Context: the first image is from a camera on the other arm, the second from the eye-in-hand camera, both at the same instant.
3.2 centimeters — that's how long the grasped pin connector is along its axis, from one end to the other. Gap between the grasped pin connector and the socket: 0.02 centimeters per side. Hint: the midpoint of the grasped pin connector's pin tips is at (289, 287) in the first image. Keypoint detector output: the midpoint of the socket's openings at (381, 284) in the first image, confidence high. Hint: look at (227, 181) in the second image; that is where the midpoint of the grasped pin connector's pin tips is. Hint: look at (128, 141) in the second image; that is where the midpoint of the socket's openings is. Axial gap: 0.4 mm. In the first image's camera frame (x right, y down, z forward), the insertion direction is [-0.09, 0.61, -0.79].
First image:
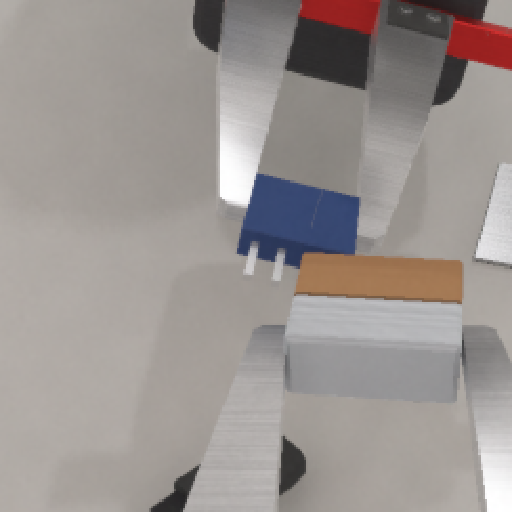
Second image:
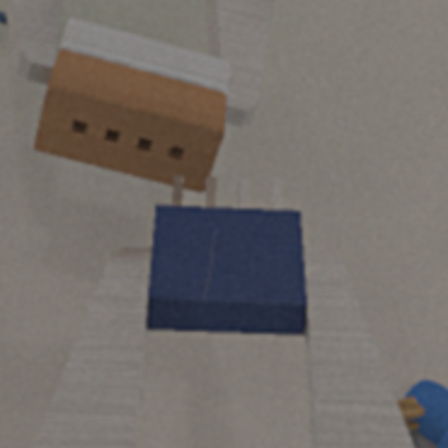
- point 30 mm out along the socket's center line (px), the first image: (392, 195)
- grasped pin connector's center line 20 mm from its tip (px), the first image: (299, 228)
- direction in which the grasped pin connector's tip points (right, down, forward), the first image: [-0.06, 0.59, -0.81]
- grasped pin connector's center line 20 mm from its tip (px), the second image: (227, 261)
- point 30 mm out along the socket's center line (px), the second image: (106, 257)
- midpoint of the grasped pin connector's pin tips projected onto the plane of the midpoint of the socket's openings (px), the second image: (227, 179)
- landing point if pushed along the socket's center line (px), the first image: (288, 288)
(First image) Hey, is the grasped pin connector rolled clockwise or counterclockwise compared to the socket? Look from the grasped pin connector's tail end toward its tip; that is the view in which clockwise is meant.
counterclockwise
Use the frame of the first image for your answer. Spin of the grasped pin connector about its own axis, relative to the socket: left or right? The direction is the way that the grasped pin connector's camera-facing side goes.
right
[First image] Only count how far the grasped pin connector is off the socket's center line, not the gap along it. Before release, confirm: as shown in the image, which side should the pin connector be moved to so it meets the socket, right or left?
Right
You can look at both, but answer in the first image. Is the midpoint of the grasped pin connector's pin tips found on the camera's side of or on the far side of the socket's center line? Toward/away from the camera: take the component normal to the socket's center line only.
far side
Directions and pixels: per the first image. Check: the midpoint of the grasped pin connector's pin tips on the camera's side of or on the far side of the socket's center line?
far side
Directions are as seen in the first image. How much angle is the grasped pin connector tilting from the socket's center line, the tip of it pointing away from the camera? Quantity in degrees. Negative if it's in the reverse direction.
-2
